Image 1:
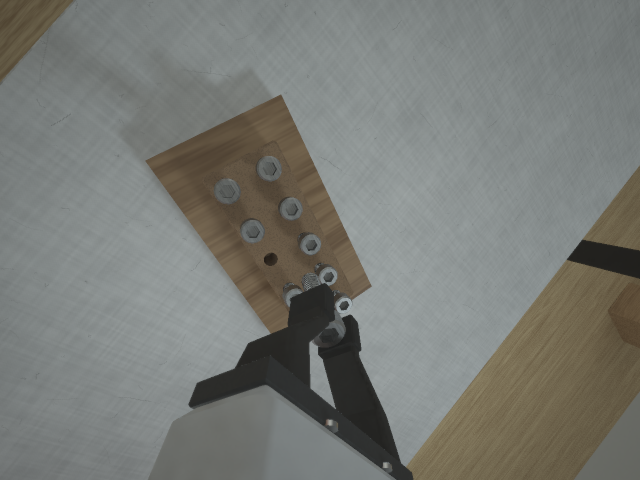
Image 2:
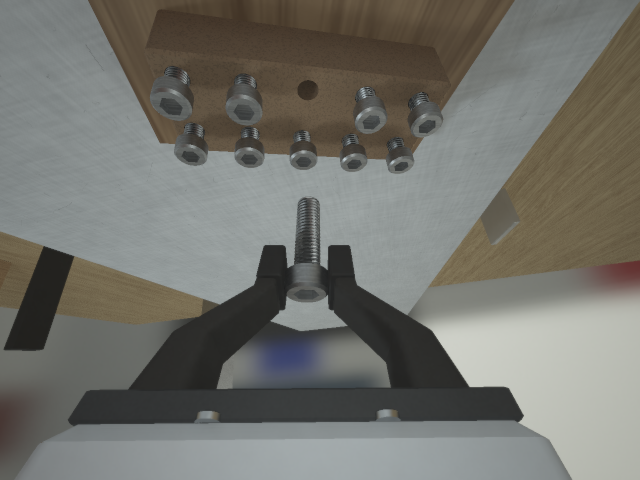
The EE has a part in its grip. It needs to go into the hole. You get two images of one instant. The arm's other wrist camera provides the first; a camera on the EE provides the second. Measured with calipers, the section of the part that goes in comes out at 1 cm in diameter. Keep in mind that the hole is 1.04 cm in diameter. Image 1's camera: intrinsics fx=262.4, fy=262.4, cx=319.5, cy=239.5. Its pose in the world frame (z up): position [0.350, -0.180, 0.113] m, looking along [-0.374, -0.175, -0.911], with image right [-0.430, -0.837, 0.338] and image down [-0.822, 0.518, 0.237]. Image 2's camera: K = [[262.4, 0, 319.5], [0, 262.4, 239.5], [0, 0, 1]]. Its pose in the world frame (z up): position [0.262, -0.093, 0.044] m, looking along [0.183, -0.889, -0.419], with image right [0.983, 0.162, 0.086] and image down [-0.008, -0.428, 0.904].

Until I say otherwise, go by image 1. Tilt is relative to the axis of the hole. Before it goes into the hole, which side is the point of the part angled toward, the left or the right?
It's angled toward the right.
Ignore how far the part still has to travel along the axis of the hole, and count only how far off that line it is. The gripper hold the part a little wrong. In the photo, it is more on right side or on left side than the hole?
Right side
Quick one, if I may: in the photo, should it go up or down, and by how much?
Down, 4.5 mm
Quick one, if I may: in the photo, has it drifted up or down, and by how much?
Up, 4.5 mm
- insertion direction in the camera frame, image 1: [-0.34, -0.24, 0.91]
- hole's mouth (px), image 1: (270,259)
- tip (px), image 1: (309,279)
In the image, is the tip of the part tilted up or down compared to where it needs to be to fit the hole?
up
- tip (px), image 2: (308,203)
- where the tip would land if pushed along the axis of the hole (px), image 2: (301,113)
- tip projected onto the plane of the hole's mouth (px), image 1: (287,251)
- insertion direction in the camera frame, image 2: [-0.09, -0.90, 0.42]
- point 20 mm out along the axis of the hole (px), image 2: (310,119)
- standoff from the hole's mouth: 56.3 mm
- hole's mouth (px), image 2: (307,90)
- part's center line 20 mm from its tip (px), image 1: (317,301)
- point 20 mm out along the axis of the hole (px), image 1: (275,268)
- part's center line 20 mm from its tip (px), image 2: (307,240)
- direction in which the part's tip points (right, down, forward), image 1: [-0.22, -0.41, 0.88]
